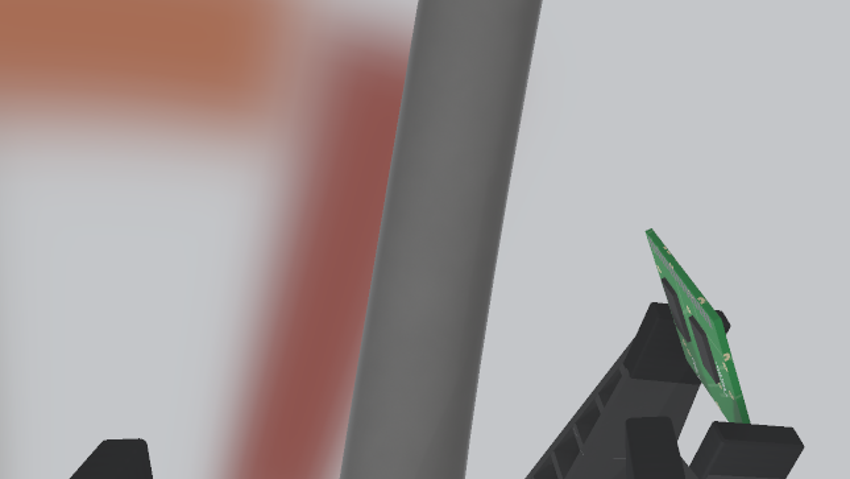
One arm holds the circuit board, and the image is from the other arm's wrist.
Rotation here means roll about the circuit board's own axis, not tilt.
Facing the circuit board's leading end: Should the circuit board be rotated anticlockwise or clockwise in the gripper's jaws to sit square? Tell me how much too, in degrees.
clockwise, 5 deg
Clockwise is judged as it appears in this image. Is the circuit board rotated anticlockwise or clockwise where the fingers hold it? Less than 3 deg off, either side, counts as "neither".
anticlockwise
